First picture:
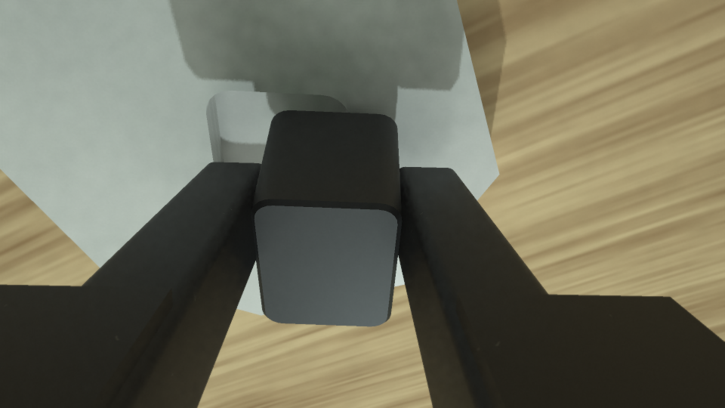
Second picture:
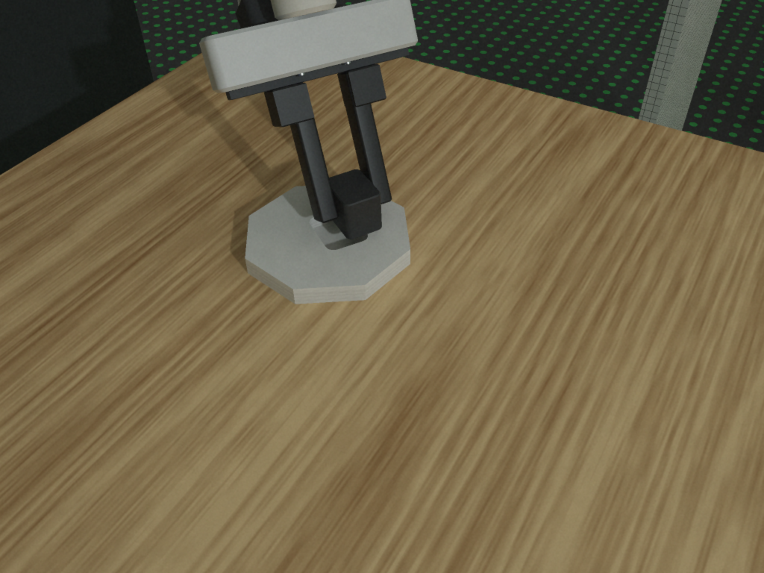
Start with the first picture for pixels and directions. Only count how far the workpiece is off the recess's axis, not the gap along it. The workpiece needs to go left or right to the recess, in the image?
Left
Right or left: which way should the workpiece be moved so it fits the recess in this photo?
left
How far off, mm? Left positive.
-13.4 mm
